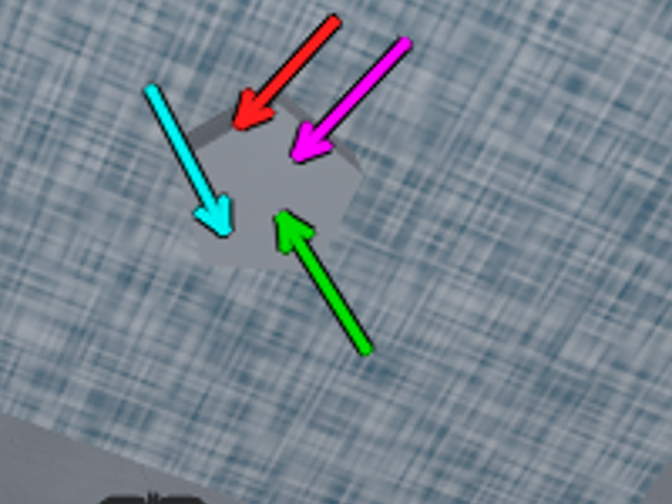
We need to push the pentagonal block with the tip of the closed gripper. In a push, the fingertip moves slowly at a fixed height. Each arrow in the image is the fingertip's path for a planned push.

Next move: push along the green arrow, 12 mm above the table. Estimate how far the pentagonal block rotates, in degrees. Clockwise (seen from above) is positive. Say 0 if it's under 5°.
0

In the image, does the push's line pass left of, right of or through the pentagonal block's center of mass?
Through it

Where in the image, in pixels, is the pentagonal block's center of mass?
(264, 184)

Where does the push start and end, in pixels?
From (366, 349) to (283, 218)
